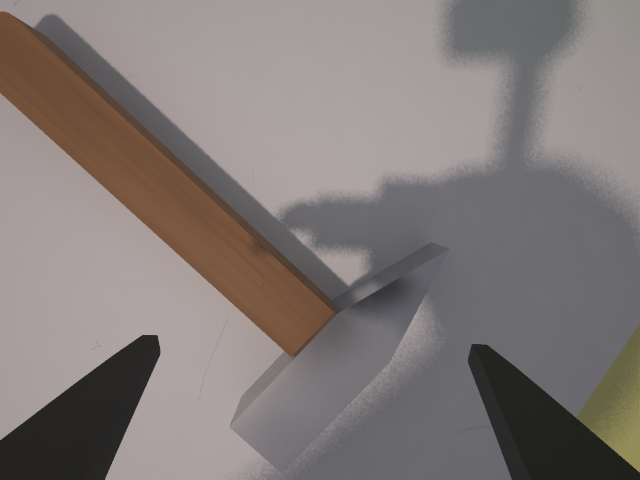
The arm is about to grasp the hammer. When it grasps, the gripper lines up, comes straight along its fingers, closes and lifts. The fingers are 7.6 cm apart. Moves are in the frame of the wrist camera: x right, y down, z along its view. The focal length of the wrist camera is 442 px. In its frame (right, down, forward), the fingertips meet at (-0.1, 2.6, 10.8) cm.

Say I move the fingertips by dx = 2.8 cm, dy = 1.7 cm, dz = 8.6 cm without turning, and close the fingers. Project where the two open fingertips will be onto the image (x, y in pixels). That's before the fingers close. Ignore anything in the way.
(295, 336) and (468, 340)

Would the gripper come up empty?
Yes

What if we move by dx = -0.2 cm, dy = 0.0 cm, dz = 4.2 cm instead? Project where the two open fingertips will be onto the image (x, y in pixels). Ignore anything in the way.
(198, 314) and (422, 320)

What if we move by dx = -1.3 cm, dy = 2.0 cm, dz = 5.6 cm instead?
(180, 362) and (385, 367)

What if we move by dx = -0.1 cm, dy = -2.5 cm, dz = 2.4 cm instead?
(183, 239) and (438, 246)
